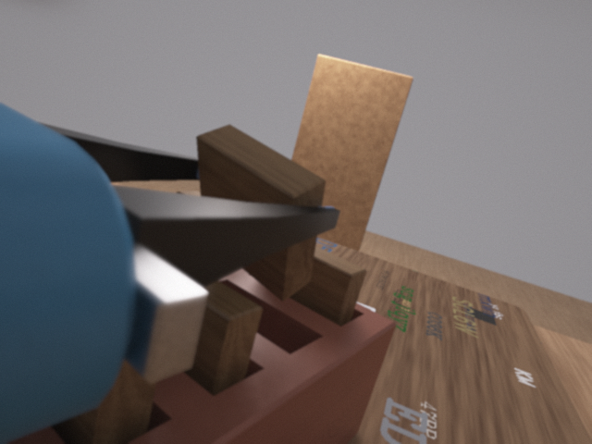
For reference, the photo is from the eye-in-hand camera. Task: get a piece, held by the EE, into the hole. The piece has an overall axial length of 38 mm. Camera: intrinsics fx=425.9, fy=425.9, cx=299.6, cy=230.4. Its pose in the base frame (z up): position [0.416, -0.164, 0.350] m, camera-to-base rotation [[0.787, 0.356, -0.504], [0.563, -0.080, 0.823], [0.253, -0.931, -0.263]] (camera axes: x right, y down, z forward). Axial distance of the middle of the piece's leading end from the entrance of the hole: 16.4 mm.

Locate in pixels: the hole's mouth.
(254, 311)

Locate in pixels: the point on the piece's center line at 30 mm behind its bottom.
(257, 181)

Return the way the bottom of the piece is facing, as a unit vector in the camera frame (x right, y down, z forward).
[-0.09, 0.76, 0.65]

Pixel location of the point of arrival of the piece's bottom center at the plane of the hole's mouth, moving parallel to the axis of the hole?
(243, 305)

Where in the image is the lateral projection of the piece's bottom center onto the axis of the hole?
(266, 265)

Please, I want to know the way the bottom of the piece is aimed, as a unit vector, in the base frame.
[-0.13, 0.42, -0.90]

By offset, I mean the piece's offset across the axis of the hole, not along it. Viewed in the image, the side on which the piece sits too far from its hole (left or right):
Left

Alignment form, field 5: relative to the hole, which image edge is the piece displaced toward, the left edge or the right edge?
Left edge

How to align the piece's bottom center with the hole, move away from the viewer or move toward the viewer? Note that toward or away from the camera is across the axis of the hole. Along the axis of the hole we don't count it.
toward

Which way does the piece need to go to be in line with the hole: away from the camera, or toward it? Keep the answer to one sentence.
It needs to go toward the camera.

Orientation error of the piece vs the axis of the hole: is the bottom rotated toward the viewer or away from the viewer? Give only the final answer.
away

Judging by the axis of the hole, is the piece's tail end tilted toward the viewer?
yes

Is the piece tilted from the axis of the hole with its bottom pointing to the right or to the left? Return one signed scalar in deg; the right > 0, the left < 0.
8

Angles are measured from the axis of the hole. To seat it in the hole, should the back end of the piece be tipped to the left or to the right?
right

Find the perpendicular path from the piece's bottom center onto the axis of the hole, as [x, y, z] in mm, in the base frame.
[4.9, 0.0, 0.0]

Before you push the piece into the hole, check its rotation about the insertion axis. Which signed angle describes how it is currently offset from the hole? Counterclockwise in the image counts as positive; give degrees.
-3°

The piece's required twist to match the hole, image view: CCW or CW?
CCW

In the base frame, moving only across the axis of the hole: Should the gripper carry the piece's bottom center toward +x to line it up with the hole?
yes

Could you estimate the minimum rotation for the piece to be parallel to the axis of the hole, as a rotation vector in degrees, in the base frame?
[-25, -8, 0]
